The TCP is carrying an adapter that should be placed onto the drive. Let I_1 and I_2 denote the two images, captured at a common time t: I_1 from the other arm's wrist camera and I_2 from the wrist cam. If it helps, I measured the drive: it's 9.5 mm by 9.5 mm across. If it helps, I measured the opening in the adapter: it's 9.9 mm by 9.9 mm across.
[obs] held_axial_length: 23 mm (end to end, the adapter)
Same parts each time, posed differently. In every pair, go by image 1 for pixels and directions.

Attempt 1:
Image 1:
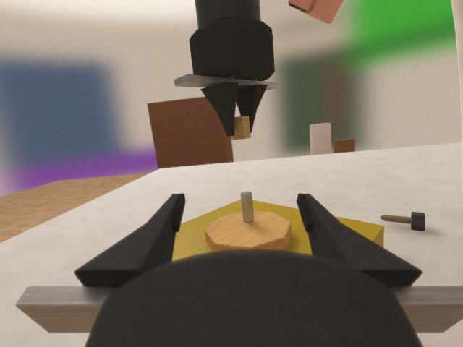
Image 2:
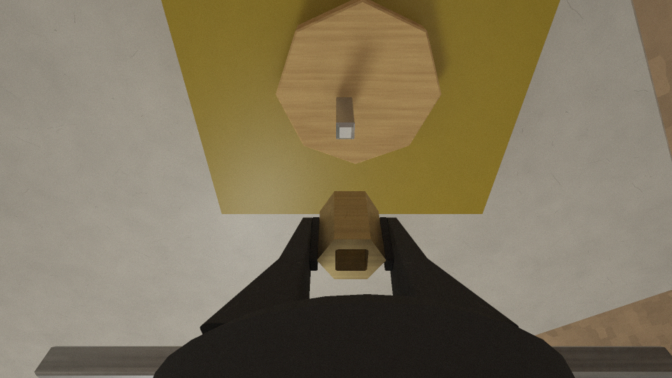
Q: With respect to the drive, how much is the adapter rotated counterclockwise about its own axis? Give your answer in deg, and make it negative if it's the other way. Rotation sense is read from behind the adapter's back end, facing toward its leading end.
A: 0.0
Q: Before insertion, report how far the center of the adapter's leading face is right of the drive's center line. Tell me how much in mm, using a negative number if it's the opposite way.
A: 0.0
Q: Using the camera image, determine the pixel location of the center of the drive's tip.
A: (246, 191)
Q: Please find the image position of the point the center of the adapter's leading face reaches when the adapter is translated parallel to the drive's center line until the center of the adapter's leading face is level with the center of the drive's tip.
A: (246, 191)

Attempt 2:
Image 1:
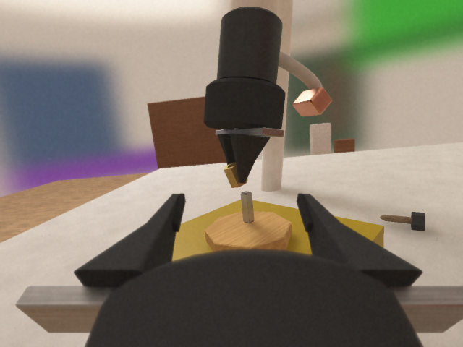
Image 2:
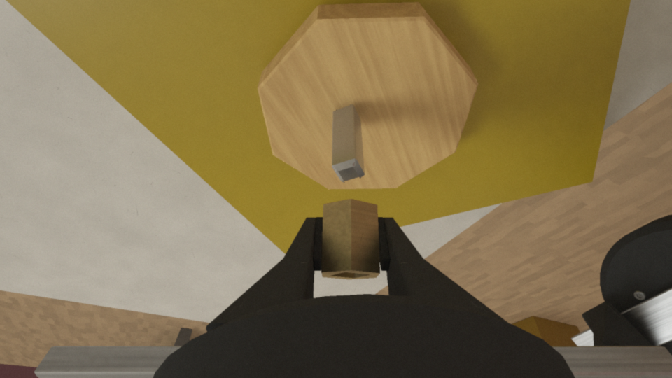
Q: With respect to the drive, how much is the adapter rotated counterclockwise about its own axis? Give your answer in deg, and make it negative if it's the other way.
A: 35.7
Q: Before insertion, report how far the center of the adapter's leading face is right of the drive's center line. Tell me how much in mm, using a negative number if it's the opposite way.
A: -5.7
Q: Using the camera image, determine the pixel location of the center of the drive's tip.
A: (246, 191)
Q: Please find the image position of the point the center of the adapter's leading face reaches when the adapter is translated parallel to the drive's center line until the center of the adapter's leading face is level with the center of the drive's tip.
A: (241, 193)

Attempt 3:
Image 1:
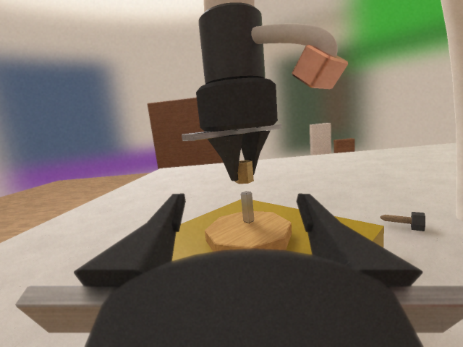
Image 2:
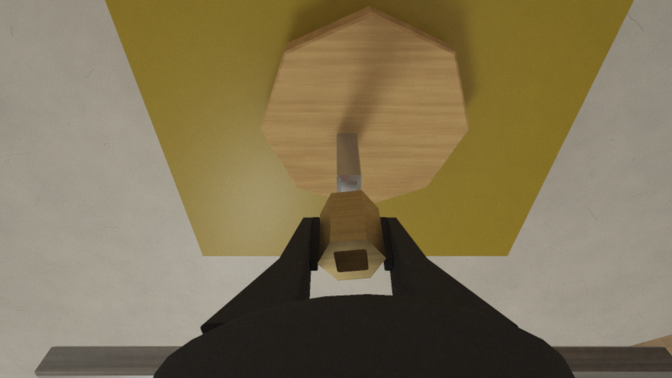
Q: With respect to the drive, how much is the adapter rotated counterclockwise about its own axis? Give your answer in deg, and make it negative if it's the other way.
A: 7.5
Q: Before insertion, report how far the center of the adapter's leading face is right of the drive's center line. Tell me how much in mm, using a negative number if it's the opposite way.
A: -0.8
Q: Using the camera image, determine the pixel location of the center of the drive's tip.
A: (246, 191)
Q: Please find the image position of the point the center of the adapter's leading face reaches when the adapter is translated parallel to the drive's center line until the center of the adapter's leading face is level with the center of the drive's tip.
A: (245, 191)

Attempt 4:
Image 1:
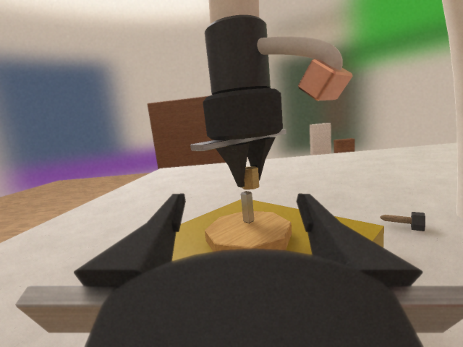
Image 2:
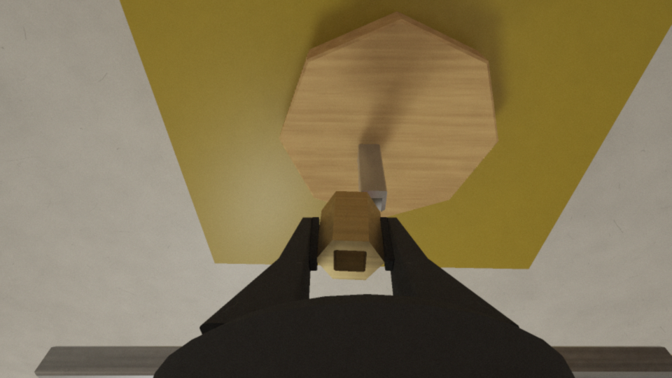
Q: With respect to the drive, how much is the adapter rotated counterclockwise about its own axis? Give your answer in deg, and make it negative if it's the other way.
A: 0.0
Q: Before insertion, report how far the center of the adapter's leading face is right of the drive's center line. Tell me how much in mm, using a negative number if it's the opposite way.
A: 5.0
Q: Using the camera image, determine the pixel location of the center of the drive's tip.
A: (246, 191)
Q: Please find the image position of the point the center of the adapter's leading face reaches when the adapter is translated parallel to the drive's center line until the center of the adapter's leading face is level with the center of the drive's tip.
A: (250, 189)

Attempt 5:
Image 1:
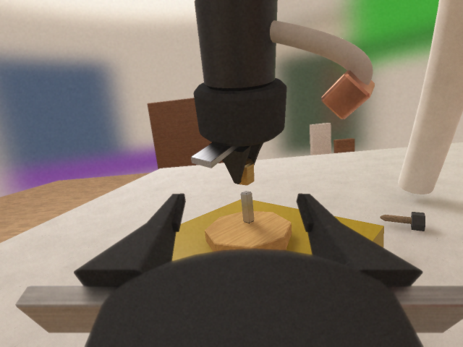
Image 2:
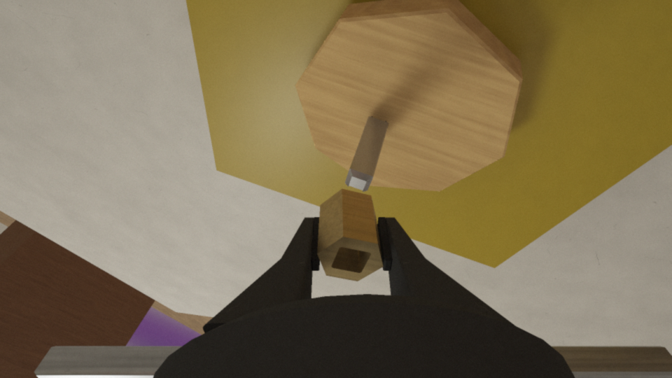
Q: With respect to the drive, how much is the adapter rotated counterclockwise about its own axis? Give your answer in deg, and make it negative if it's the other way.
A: -3.9
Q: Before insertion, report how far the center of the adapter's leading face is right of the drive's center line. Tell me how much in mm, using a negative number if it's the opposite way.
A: -0.1
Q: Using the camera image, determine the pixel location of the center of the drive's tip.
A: (246, 191)
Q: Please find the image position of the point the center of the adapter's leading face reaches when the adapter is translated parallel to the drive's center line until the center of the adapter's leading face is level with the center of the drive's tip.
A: (246, 191)

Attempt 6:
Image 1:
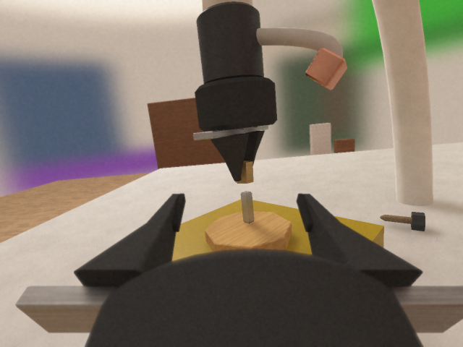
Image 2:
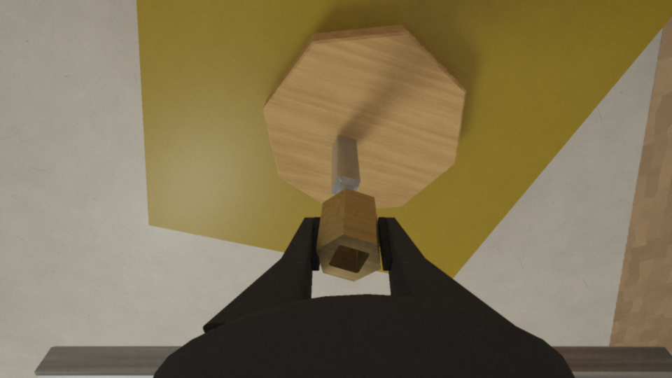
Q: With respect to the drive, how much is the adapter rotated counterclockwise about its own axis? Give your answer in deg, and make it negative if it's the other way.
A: -2.6
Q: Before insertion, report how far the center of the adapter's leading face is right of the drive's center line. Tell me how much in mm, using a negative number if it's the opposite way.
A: -1.0
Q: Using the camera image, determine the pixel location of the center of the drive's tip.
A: (246, 191)
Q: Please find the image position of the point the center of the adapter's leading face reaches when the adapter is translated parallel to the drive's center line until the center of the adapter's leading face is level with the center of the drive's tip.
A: (245, 192)
